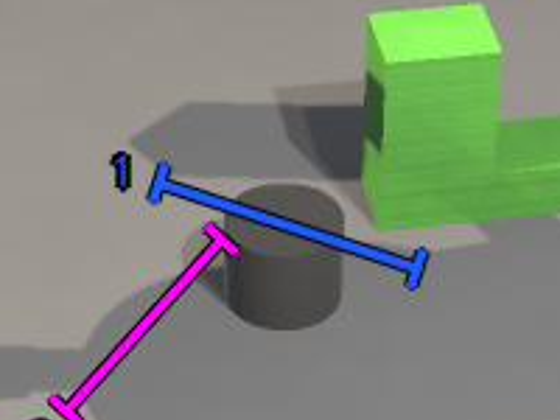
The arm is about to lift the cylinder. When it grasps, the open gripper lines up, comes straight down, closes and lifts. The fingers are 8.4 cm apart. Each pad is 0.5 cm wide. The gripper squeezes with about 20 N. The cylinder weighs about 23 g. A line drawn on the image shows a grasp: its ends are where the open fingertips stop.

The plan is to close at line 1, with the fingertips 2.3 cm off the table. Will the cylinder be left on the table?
No.
